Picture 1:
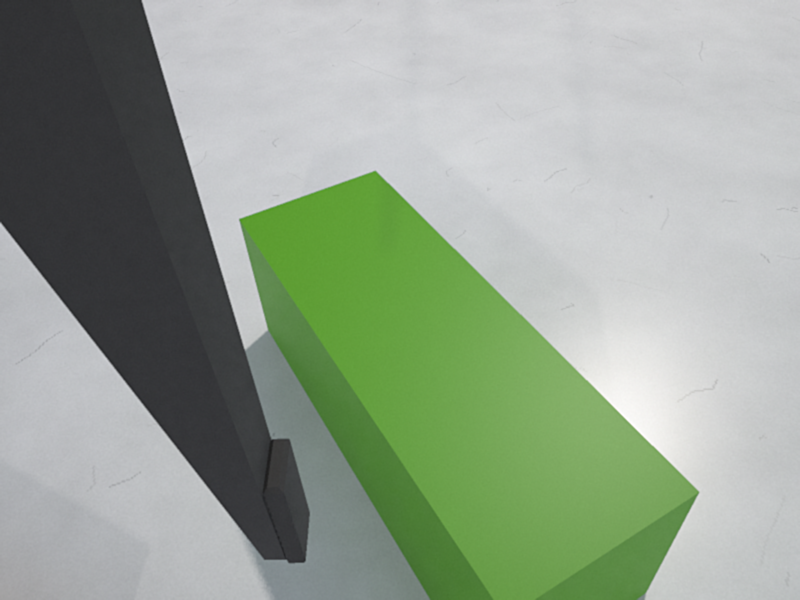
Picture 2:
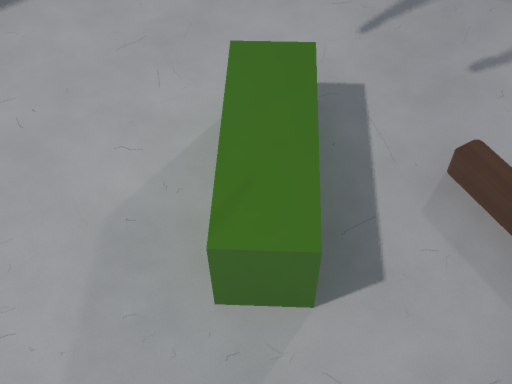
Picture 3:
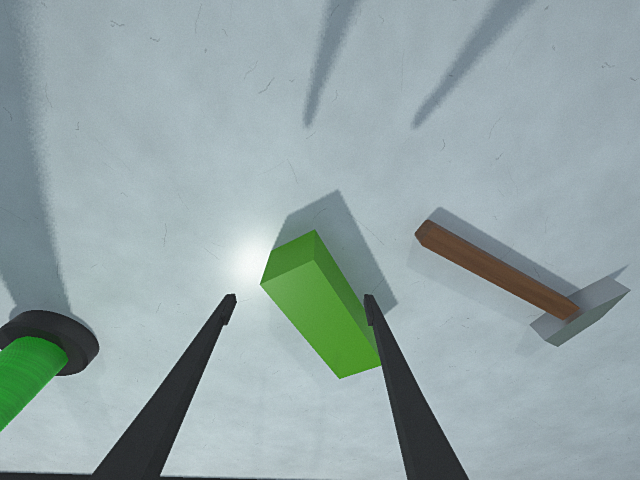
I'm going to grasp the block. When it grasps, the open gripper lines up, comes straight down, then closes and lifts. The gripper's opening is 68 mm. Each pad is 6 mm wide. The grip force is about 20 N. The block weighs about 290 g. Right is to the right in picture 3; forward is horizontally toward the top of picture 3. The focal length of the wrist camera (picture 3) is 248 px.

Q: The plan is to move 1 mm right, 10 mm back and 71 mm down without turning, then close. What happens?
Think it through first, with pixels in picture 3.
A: Open fingertips: [265, 246] and [350, 247]
Their height above the table: 29 mm
Way in: clear.
The fingers overlap it by 21 mm from their tips.
They only catch its edge, so the first finger pushes it aside.
Answer: A finger catches its edge, and pushes it aside.

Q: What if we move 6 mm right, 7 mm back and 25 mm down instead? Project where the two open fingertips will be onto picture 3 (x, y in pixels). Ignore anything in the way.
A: [258, 278] and [365, 279]

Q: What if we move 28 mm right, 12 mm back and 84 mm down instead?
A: [300, 241] and [379, 241]
